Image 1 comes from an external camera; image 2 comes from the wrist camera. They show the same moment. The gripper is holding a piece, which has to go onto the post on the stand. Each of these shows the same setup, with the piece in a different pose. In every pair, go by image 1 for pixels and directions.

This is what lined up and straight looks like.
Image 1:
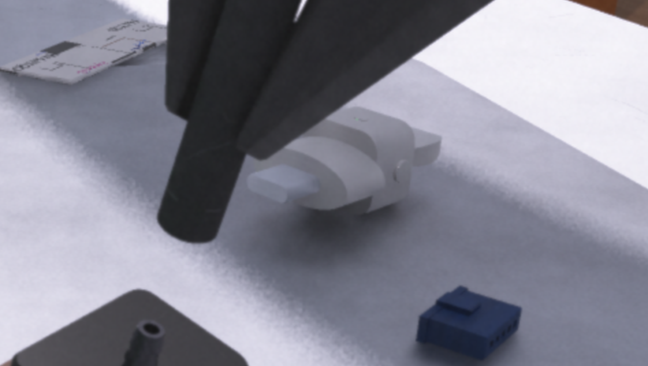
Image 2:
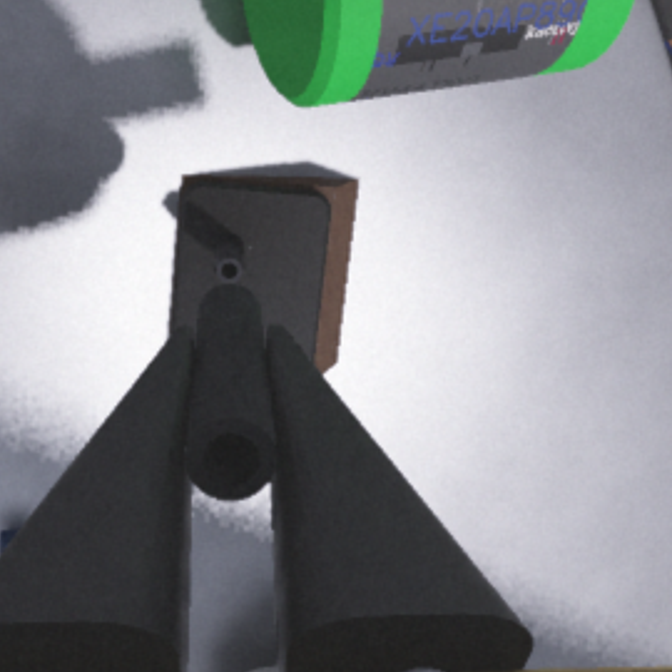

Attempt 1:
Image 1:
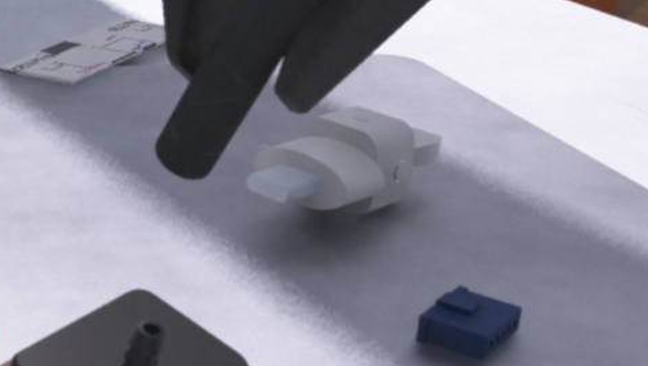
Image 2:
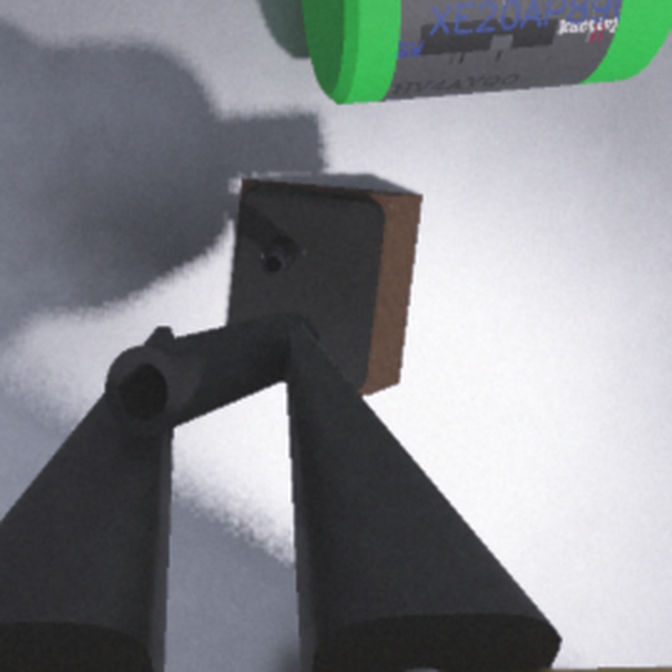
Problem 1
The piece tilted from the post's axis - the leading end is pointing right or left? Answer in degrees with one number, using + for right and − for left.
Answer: -10
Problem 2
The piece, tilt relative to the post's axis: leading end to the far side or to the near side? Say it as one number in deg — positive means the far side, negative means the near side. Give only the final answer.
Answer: 13
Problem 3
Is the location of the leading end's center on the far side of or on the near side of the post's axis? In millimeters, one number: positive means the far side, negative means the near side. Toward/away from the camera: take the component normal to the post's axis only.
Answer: 9.3

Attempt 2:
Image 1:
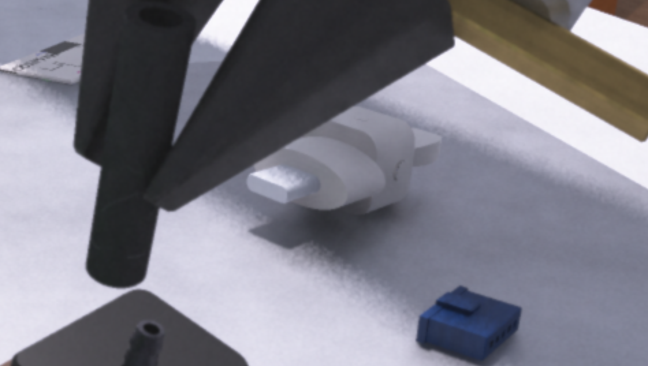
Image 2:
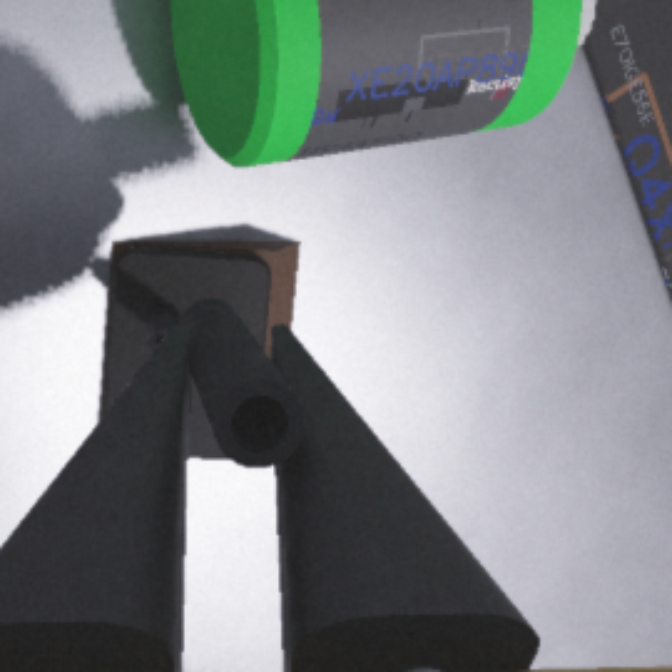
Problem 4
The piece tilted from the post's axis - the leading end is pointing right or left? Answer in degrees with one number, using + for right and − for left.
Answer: 6
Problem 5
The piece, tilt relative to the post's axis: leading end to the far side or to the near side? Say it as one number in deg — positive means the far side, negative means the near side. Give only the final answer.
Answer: 2
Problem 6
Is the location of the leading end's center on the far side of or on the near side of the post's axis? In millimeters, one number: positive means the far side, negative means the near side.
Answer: -2.4

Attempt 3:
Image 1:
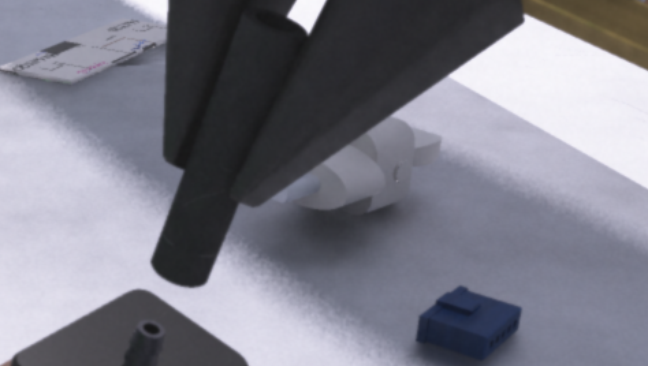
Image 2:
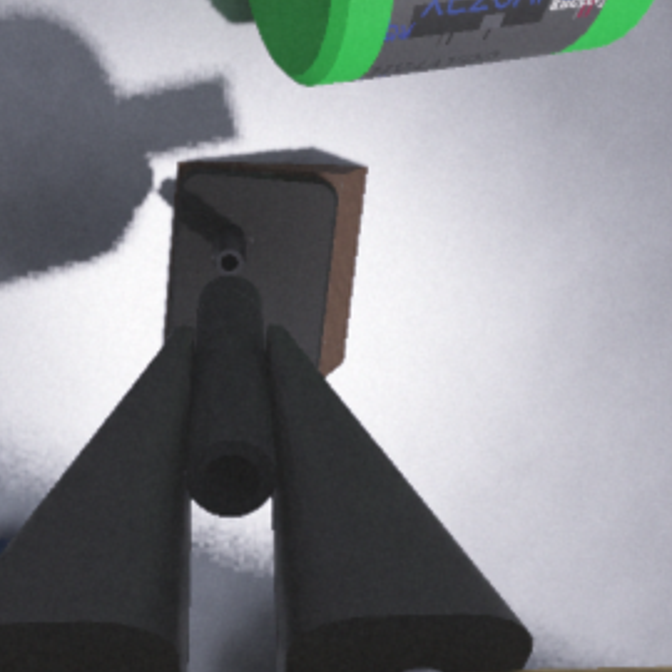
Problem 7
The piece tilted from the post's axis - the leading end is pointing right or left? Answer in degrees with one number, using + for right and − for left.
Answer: -2
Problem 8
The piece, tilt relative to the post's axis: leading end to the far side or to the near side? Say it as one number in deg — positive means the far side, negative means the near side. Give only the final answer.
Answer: -5
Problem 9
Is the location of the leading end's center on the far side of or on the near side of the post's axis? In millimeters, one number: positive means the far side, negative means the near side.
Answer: 3.2

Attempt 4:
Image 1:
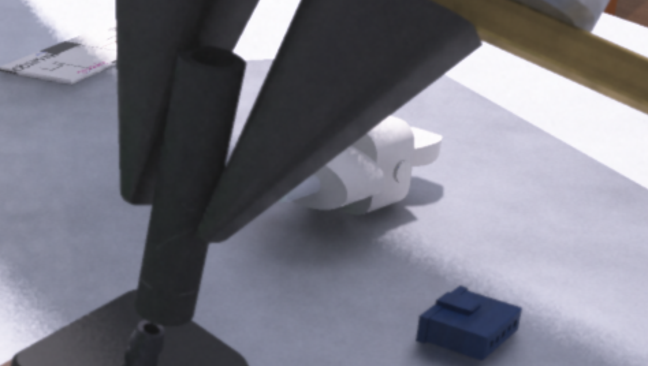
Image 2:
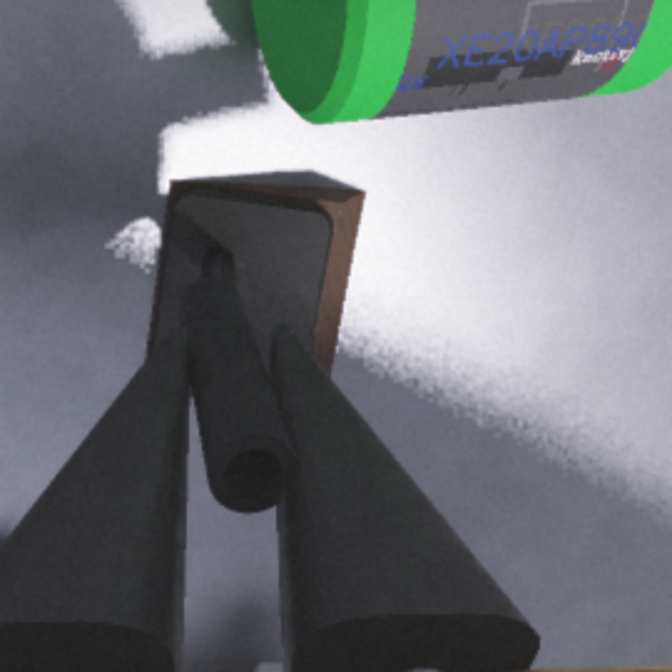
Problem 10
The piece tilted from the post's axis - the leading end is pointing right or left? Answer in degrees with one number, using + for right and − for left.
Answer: 7
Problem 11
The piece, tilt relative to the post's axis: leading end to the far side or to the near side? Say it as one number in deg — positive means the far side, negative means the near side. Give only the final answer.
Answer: -2
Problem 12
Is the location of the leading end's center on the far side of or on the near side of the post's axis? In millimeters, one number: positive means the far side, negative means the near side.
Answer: -0.6
